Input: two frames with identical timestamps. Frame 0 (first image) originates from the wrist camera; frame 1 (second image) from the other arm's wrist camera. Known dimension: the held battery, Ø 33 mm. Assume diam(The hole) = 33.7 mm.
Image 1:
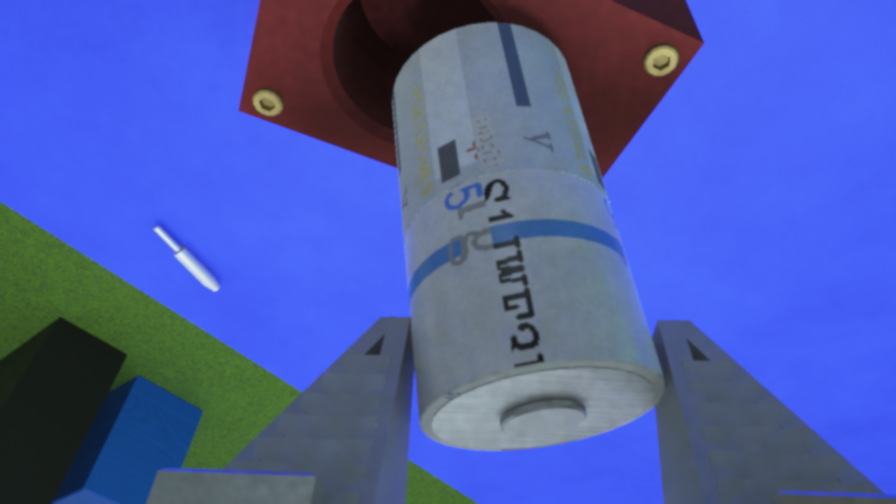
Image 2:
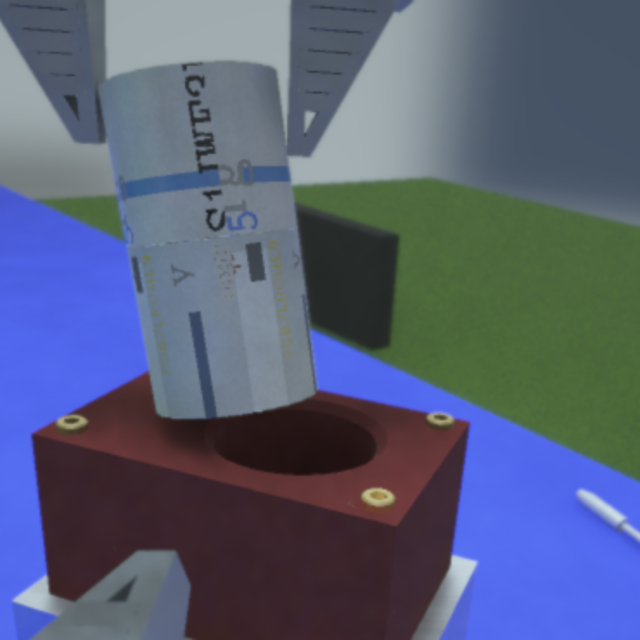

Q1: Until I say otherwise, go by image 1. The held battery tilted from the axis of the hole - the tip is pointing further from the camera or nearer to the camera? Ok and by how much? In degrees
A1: nearer, 10°
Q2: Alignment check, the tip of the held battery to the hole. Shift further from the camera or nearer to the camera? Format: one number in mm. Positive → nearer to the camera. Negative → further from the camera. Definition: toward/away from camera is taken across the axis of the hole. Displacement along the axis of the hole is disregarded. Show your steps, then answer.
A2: Image 1: tip at [481, 96], hole at [418, 68]
Image 2: tip at [238, 400], hole at [296, 433]
Let g be the gap along the axis, d the offset away from image 1's camera, and s the offset to the right in image 1
s ≈ 12.4 mm
In image 1 it looks 2.4 mm out along the axis: 0.5 g + 0.86 d - 0.08 s = 2.4
In image 2 it looks 6.2 mm out along the axis: 0.91 g + 0.41 d + 0.06 s = 6.2
Solving: g = 5.7 mm, d = 0.6 mm
So: 0.6
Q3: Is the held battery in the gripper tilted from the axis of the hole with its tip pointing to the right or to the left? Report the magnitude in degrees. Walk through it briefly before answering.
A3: Tip at [481, 96]
50 mm back along its center line: [527, 339]
If it were straight, that would be at [467, 301]
The difference has a component of 71.9 px to the right
At about 7.26 px/mm, that's 71.9 / 7.26 = 9.9 mm
Its back end leans asin(9.9 / 50) = 11° that way, so its tip points to the left
So: left, 11°
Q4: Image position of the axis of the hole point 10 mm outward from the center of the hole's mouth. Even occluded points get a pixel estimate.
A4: [412, 96]
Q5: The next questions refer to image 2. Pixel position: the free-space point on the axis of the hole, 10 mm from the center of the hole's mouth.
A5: [298, 387]
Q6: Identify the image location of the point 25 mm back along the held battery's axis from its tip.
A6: [219, 276]
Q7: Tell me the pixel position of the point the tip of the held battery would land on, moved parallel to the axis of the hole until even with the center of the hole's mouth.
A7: [238, 425]
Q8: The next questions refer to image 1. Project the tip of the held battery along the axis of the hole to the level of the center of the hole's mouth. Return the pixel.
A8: [482, 81]
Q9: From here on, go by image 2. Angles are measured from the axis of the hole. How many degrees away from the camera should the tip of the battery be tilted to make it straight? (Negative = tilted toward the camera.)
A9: 12°
